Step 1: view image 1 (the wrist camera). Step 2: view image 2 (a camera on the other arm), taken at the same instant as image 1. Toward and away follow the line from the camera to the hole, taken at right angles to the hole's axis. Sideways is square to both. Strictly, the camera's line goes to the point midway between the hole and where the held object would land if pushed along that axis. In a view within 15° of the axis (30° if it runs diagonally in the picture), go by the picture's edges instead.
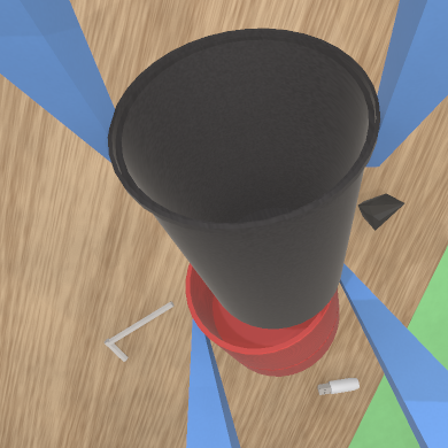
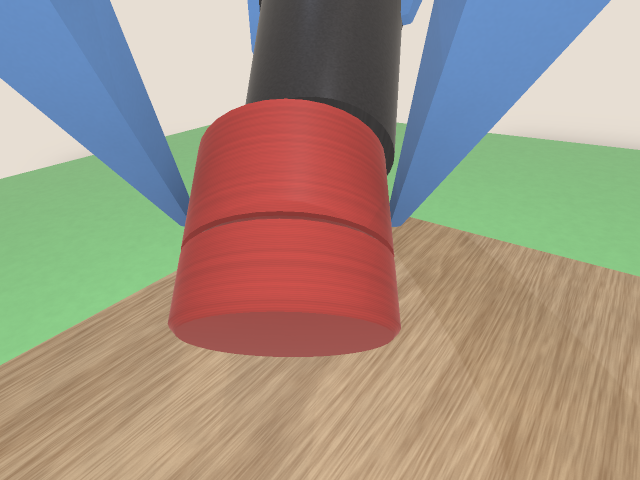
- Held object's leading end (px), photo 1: (275, 262)
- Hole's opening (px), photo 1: (259, 274)
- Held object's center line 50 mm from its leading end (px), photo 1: (260, 191)
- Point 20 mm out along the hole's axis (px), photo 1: (249, 255)
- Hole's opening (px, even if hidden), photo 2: (293, 168)
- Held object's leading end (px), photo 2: (316, 158)
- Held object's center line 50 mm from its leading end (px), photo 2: (326, 62)
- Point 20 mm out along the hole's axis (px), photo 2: (294, 122)
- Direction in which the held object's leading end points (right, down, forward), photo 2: [-0.08, 0.88, -0.47]
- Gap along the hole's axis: 4.0 mm
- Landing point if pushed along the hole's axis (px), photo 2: (316, 168)
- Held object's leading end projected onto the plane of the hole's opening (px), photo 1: (277, 266)
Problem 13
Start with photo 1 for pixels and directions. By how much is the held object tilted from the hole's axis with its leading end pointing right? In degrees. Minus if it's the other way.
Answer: -4.6
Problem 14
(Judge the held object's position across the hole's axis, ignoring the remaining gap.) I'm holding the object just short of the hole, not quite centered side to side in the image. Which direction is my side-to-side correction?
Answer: Leftward.
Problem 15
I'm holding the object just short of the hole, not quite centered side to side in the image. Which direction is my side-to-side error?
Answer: Rightward.
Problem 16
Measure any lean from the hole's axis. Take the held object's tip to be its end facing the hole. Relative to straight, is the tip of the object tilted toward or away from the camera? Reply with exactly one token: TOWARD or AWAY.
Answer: TOWARD
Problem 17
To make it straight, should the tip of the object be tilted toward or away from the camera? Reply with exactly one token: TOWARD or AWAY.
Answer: AWAY
